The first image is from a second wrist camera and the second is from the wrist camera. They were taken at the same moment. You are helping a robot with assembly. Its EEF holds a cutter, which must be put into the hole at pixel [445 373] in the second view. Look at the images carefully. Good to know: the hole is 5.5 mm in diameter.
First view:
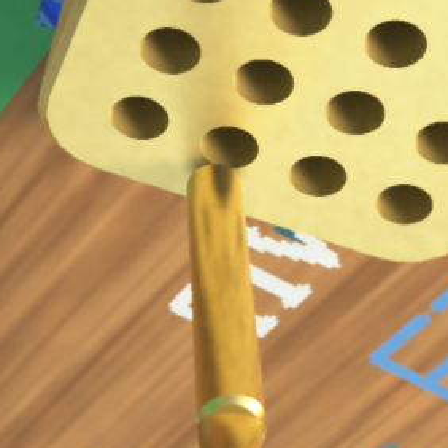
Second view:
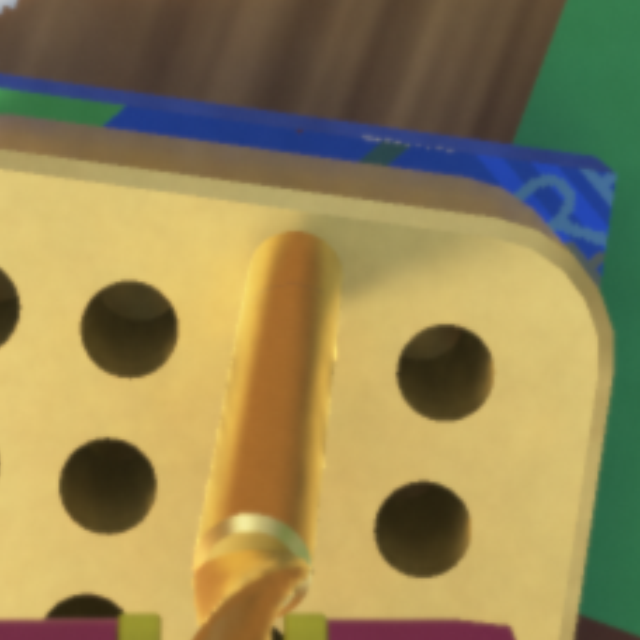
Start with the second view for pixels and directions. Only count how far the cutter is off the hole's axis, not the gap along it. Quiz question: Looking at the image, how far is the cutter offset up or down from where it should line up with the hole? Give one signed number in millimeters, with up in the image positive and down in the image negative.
+5.8 mm

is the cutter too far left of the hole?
yes

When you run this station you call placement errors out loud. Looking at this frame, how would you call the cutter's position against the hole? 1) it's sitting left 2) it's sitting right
1

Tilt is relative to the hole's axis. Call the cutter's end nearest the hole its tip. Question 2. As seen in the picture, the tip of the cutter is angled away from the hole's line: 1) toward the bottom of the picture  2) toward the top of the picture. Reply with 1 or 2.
2

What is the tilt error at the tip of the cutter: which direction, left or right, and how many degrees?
Right, 5°

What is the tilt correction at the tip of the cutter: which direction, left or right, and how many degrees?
Left, 5°

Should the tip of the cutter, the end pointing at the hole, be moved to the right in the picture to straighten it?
No
